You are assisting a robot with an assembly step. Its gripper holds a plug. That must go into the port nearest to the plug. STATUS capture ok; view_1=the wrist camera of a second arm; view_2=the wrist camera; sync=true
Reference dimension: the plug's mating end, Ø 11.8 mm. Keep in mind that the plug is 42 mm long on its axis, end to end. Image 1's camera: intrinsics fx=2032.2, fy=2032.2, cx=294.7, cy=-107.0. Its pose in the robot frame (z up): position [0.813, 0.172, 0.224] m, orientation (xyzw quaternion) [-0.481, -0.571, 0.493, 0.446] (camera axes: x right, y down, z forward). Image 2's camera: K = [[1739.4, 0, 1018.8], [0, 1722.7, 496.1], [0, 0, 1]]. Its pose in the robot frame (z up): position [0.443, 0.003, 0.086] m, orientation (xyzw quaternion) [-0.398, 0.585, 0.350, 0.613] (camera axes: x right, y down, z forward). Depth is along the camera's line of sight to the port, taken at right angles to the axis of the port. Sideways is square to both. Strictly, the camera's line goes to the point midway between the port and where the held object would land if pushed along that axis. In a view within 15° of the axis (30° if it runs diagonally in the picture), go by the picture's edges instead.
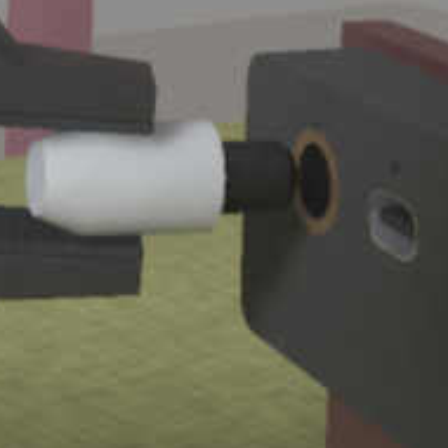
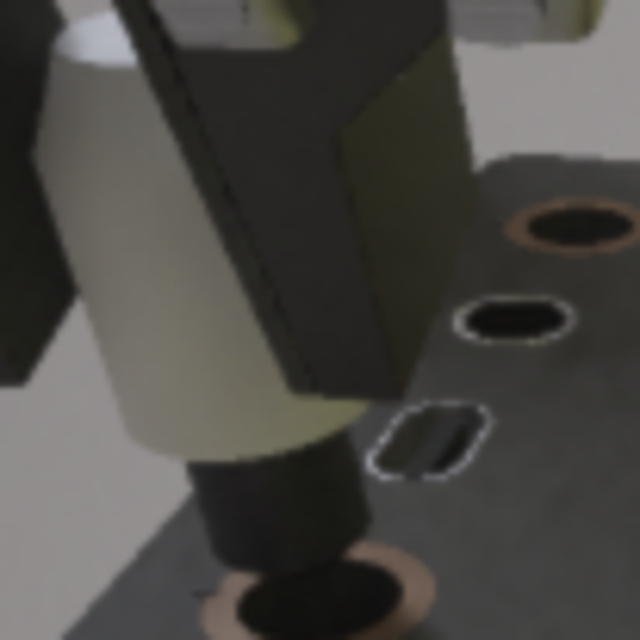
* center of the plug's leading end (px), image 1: (287, 176)
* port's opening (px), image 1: (314, 180)
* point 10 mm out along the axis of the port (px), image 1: (258, 185)
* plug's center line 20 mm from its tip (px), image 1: (169, 177)
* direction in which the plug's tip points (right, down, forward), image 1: [0.93, 0.05, 0.37]
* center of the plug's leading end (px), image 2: (297, 548)
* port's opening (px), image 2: (320, 600)
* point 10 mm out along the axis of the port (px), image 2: (303, 493)
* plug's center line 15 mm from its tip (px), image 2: (251, 384)
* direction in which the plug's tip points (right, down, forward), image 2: [-0.01, 0.83, 0.56]
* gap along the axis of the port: 4.9 mm
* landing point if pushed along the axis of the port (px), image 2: (306, 600)
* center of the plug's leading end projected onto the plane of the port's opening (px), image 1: (314, 174)
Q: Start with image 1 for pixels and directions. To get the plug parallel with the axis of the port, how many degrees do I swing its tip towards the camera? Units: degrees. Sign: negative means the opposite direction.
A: -3
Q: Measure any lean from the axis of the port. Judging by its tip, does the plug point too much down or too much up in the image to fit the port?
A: down
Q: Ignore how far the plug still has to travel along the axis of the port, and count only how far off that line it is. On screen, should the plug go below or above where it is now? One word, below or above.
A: below
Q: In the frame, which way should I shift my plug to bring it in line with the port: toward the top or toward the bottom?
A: bottom
